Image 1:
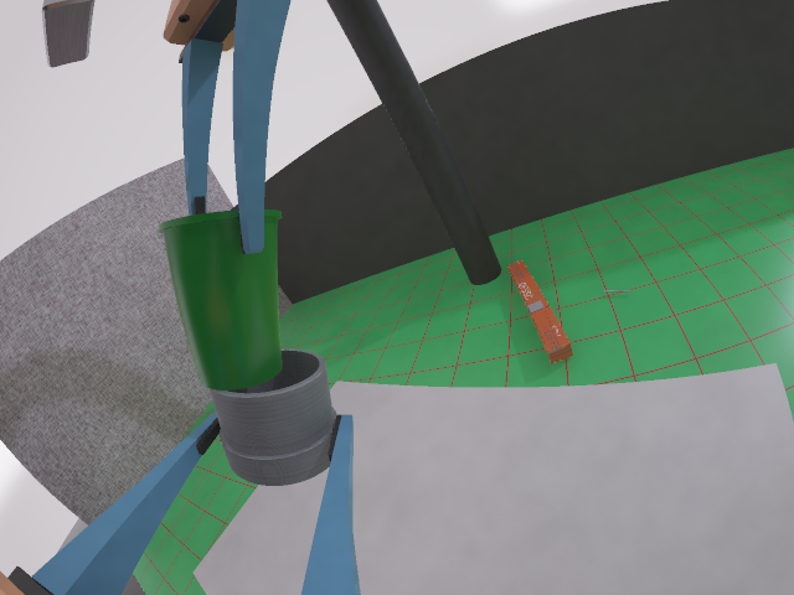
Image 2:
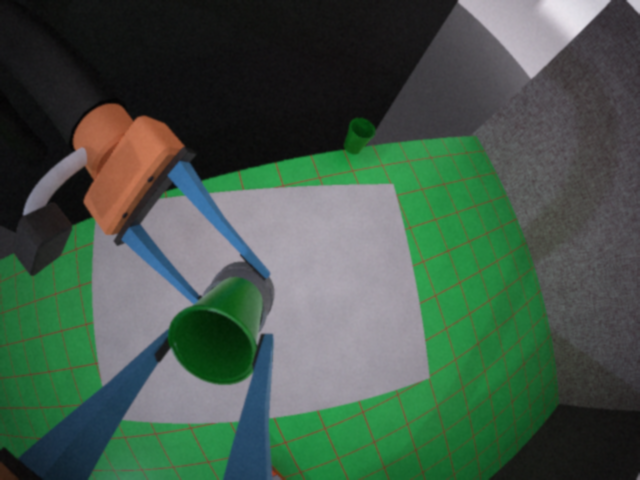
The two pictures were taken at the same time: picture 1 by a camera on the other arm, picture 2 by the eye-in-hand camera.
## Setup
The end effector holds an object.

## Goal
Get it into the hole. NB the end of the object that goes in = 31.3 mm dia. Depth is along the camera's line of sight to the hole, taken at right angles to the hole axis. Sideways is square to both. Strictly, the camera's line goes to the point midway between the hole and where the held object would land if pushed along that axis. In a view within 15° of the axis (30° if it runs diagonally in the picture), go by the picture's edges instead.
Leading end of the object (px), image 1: (240, 371)
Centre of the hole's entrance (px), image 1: (266, 368)
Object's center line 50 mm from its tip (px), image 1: (220, 230)
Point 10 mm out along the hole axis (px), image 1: (261, 342)
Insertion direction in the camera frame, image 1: [0.06, 0.98, 0.19]
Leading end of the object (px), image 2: (238, 300)
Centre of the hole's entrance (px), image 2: (232, 312)
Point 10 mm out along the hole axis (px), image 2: (228, 319)
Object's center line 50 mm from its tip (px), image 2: (213, 345)
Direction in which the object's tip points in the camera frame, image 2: [-0.05, -0.20, 0.98]
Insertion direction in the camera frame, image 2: [-0.05, -0.20, 0.98]
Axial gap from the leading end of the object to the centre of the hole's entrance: 0.2 mm
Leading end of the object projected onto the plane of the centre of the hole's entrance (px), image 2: (238, 300)
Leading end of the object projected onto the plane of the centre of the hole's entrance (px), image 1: (240, 371)

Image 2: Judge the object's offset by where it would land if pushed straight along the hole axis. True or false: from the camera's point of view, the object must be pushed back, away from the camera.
True

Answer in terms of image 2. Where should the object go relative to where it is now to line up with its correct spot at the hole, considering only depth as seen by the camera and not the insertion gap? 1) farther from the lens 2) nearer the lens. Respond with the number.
1
